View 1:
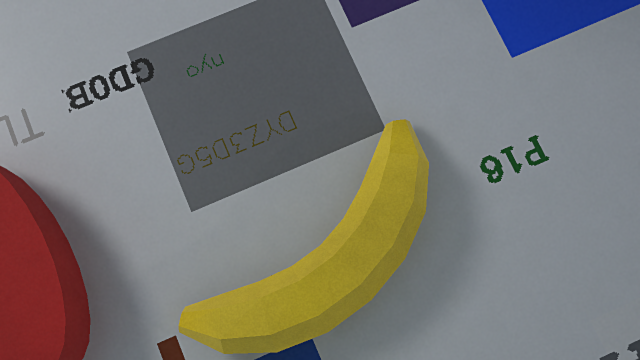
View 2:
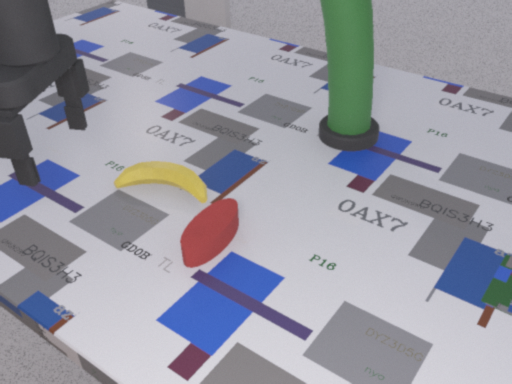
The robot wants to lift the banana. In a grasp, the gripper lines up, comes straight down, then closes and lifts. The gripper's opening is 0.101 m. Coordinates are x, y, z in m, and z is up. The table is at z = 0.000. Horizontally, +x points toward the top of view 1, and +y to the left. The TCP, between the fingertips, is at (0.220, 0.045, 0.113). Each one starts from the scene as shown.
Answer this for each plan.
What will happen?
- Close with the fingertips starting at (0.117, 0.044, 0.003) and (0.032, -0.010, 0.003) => It's held firmly, and lifts cleanly.
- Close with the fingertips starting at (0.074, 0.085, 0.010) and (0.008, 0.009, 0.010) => It slips out of the fingers as they lift.
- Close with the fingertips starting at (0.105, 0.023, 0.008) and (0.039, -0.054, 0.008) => It's held firmly, and lifts cleanly.
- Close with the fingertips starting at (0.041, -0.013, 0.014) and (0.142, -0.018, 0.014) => A finger hits the banana on the way in.
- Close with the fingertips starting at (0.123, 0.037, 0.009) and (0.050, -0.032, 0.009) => It's held firmly, and lifts cleanly.
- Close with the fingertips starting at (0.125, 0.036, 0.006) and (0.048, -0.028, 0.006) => It's held firmly, and lifts cleanly.
